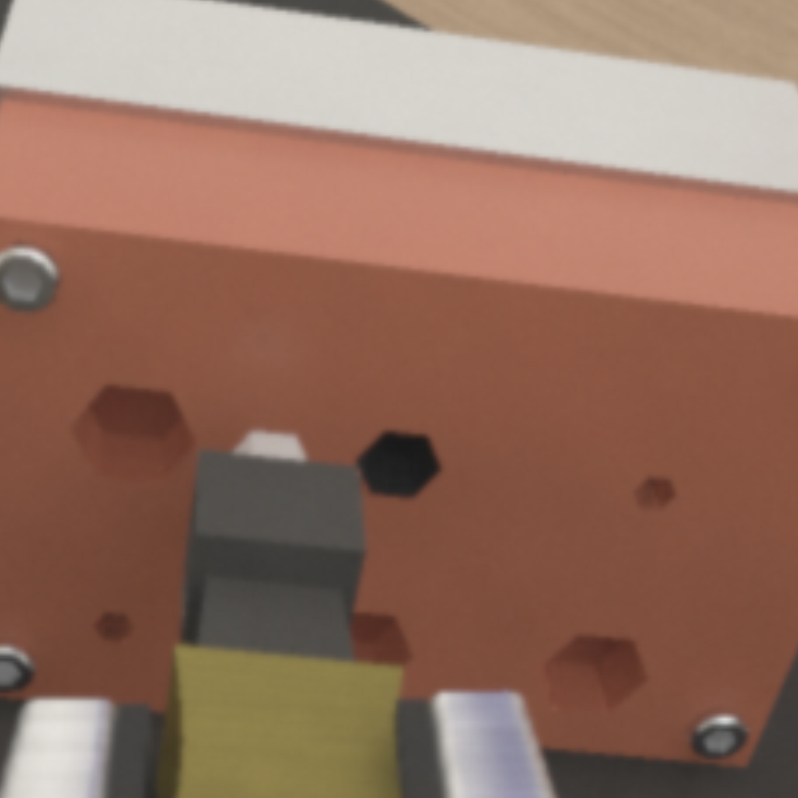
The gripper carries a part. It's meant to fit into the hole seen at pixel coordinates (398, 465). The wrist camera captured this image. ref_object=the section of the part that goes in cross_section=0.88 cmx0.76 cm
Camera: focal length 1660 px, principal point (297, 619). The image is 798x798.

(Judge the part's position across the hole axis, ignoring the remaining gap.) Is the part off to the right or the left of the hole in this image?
The left
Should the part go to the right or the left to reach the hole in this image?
The right
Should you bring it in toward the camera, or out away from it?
Out away from it
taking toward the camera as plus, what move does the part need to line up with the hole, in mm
-6 mm
